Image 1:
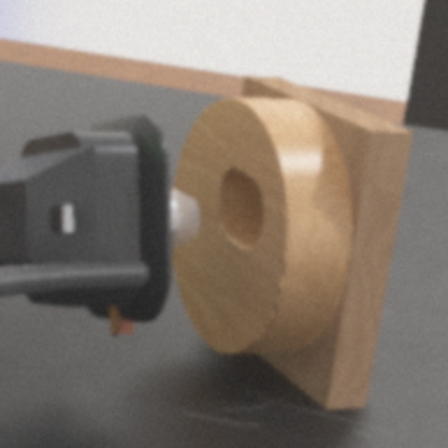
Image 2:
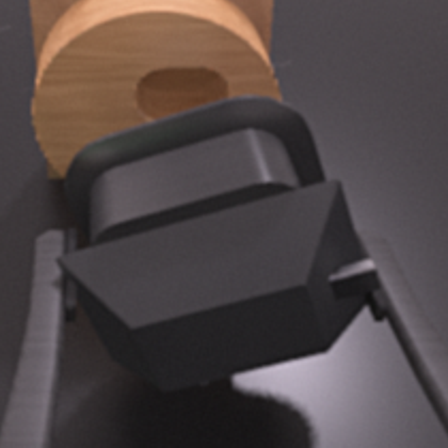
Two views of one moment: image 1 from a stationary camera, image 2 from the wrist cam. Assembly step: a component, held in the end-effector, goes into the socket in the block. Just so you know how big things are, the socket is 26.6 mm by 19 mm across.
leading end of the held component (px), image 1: [185, 219]
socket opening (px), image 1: [239, 208]
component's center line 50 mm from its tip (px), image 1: [10, 221]
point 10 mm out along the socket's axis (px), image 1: [206, 208]
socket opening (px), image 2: [182, 97]
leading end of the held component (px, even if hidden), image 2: [188, 144]
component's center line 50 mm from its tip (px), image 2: [228, 330]
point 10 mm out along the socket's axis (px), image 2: [185, 120]
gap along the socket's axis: 16 mm
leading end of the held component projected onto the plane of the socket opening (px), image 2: [182, 105]
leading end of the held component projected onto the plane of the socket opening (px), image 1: [238, 218]

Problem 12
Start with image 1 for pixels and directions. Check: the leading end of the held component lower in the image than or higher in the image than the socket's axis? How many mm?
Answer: lower, 3 mm

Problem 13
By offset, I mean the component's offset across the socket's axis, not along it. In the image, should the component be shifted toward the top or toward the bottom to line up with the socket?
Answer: Toward the top

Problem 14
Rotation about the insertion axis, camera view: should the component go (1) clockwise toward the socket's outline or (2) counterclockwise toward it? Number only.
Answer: 1

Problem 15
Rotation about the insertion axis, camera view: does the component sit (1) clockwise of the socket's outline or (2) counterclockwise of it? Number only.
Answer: 2

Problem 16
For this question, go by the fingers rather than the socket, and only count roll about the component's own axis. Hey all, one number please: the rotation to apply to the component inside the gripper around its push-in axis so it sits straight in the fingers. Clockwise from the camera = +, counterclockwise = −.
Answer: 21°

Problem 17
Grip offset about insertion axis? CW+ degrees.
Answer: -21°

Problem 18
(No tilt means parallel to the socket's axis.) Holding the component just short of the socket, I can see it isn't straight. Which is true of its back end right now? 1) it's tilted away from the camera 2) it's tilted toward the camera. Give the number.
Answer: 2

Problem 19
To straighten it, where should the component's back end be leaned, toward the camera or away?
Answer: It should be leaned away from the camera.

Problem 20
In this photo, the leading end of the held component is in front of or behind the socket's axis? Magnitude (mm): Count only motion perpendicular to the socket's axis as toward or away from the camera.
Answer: behind, 1 mm

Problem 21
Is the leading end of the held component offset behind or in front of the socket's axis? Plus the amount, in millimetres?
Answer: behind, 1 mm
